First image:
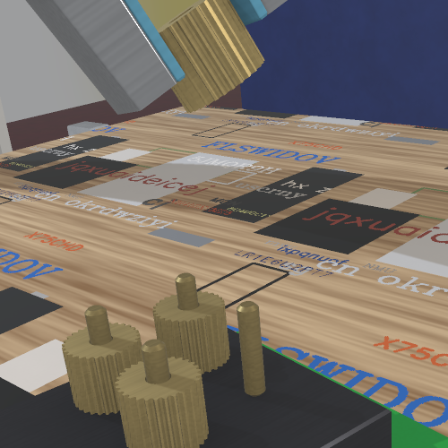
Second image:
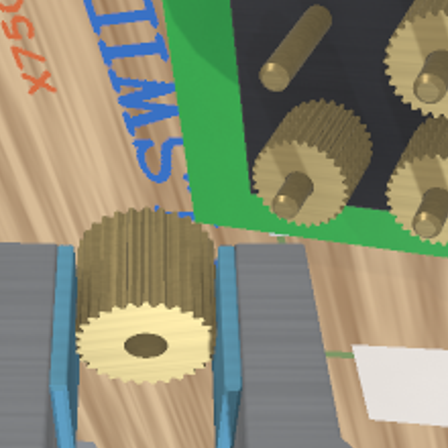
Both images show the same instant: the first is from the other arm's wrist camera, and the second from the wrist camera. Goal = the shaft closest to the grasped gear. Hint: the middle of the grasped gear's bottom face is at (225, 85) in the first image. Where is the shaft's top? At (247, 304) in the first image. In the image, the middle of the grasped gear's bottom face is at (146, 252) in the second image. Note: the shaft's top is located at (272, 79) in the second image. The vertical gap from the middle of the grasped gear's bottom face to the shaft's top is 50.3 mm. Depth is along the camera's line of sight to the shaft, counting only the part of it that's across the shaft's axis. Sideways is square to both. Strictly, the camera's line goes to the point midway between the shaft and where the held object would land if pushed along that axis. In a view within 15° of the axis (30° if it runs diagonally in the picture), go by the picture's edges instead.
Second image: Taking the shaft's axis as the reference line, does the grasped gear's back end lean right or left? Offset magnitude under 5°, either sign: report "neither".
Right
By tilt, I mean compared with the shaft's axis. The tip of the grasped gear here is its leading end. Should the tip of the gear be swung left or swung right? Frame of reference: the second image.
It should be swung right.
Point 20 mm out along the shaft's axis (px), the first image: (240, 224)
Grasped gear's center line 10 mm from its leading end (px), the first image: (198, 42)
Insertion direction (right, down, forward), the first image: [0.07, 0.88, 0.47]
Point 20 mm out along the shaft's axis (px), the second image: (227, 138)
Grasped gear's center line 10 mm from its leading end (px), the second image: (146, 308)
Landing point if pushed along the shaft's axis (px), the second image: (271, 85)
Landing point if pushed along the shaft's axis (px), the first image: (245, 302)
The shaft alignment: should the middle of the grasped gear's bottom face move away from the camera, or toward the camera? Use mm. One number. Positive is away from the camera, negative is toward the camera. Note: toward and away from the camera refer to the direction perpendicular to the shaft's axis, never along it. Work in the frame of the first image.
-1.0
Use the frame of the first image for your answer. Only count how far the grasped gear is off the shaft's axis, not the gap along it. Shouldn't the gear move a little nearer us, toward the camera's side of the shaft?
Yes
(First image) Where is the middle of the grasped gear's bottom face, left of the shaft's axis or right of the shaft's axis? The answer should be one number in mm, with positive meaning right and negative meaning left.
-0.5
